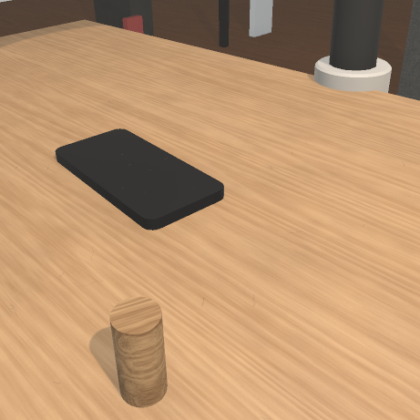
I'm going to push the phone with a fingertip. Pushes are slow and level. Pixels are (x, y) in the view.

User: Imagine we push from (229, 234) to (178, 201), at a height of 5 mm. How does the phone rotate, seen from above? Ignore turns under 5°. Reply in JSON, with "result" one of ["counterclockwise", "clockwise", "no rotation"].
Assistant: {"result": "no rotation"}
